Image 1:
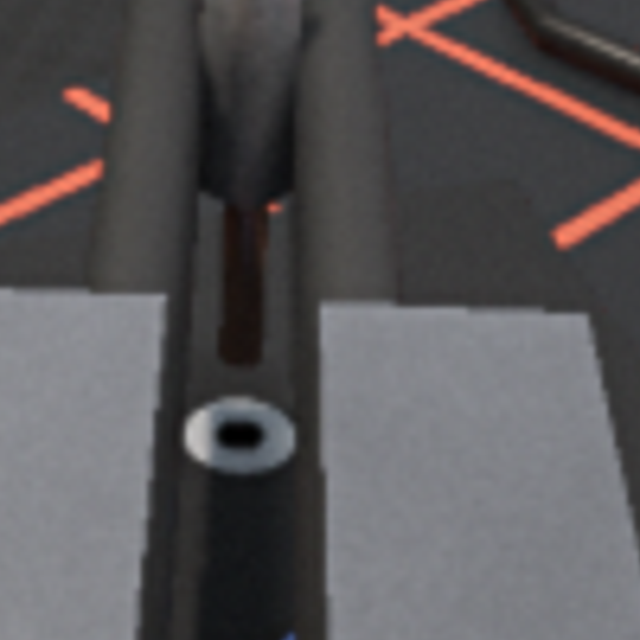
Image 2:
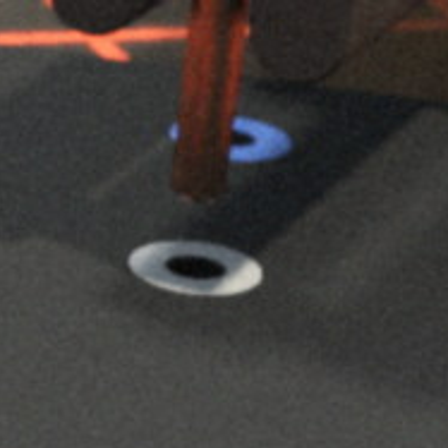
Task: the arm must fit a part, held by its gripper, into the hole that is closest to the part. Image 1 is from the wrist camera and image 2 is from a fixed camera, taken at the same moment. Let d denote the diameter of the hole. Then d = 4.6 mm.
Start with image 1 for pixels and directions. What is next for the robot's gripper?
Move the part 1.9 mm closer to the camera. Then slide it straight in.
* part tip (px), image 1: (240, 361)
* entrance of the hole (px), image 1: (240, 435)
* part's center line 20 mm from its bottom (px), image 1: (246, 160)
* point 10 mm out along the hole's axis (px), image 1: (243, 337)
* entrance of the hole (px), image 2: (195, 268)
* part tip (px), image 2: (197, 195)
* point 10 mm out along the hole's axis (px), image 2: (210, 138)
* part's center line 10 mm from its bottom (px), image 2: (212, 61)
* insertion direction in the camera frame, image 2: [-0.09, 0.87, 0.48]
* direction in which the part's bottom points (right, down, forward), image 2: [-0.09, 0.87, 0.48]
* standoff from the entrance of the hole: 6.3 mm
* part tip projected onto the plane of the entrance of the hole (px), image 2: (187, 276)
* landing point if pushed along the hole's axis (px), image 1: (238, 421)
